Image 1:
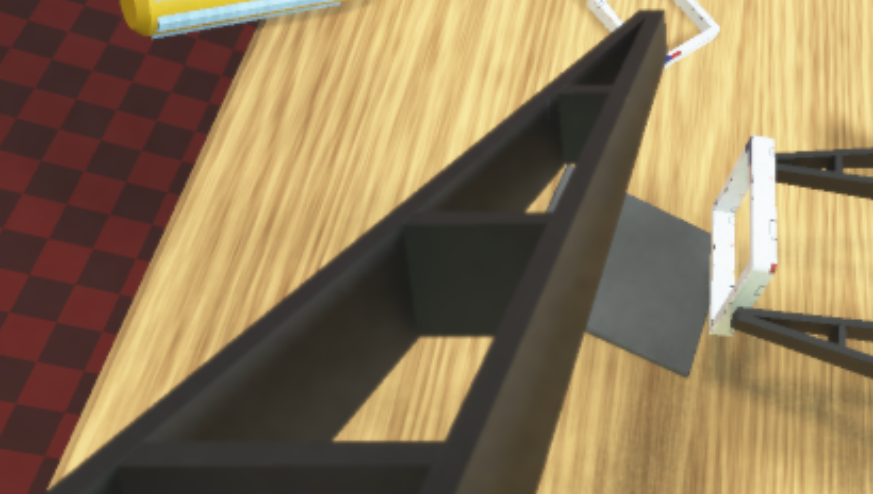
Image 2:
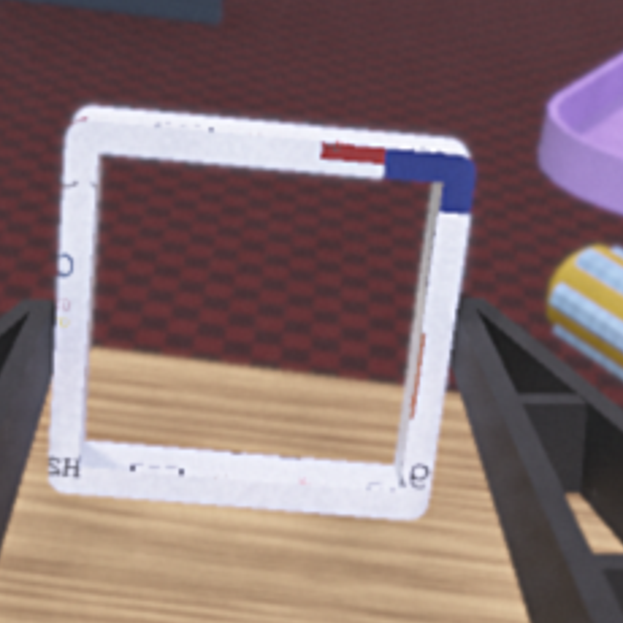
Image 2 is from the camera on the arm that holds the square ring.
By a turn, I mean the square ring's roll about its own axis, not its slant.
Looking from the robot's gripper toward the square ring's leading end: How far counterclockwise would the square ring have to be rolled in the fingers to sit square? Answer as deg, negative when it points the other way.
5

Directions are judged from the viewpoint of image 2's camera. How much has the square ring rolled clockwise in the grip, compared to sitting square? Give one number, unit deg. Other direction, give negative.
5

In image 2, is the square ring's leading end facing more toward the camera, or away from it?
away

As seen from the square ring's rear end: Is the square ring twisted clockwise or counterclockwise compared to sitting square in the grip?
clockwise
